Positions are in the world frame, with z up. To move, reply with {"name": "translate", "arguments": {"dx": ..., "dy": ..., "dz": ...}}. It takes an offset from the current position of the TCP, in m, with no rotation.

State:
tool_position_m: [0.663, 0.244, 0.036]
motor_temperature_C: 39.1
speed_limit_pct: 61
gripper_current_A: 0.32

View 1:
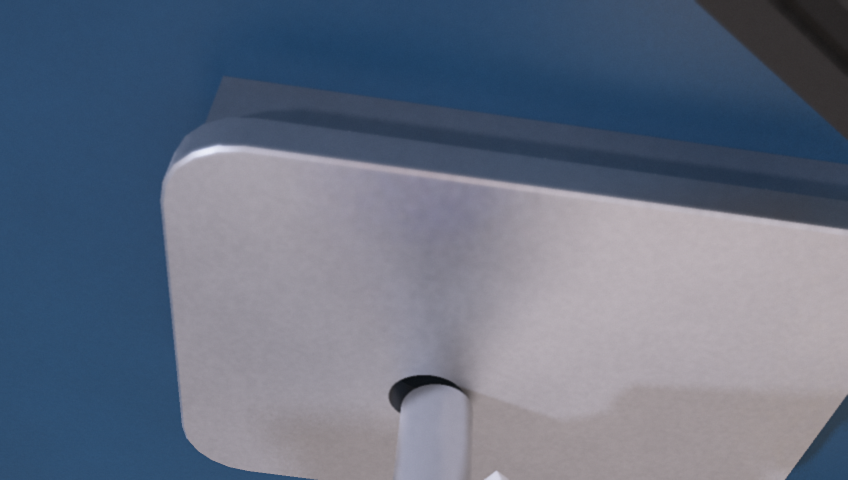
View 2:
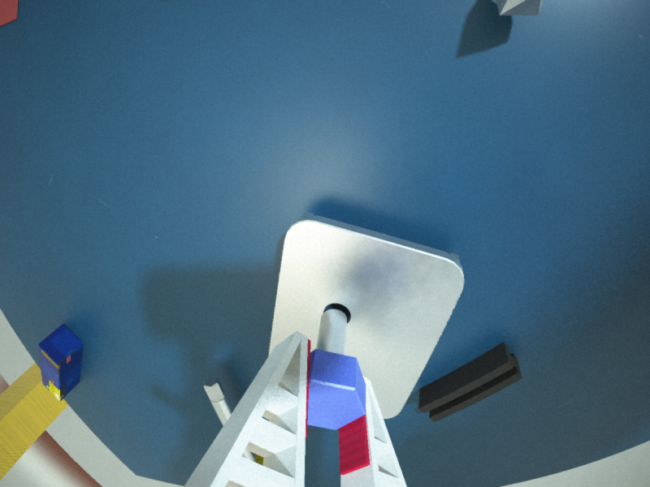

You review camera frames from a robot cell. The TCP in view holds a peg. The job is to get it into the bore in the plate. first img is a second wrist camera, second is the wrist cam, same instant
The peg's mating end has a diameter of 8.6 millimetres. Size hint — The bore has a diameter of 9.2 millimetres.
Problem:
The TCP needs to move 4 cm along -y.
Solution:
{"name": "translate", "arguments": {"dx": 0.000, "dy": -0.040, "dz": 0.000}}
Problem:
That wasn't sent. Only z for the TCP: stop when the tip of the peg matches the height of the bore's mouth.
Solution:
{"name": "translate", "arguments": {"dx": 0.000, "dy": 0.000, "dz": -0.001}}
